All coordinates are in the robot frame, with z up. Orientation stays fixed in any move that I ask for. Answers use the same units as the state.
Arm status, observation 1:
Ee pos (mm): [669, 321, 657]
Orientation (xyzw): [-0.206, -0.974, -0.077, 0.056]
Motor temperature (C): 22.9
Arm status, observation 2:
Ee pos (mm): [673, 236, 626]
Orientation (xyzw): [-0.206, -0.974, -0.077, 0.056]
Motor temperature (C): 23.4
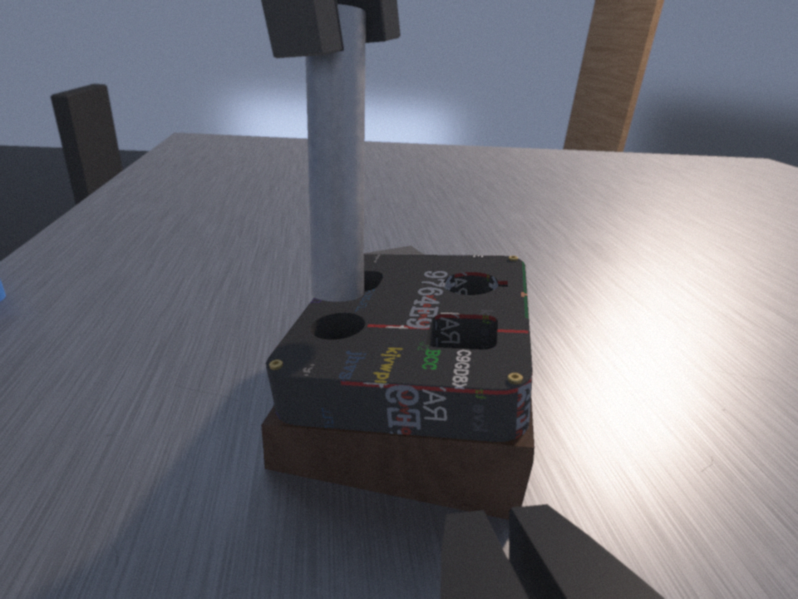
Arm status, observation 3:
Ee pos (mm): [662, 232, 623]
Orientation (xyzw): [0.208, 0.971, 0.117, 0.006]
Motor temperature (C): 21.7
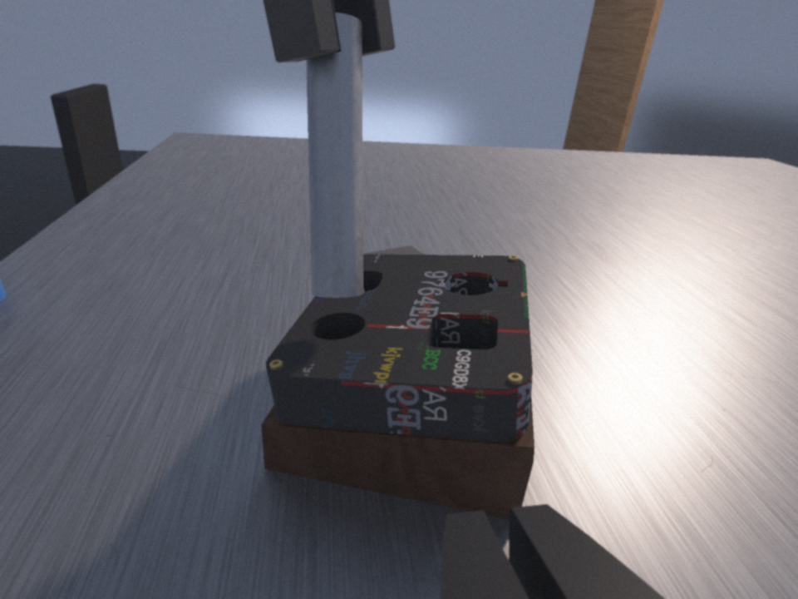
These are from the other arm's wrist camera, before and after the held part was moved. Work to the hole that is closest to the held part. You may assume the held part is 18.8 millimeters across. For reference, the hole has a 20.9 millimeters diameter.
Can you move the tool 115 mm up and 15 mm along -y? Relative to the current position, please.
[0, -15, 115]
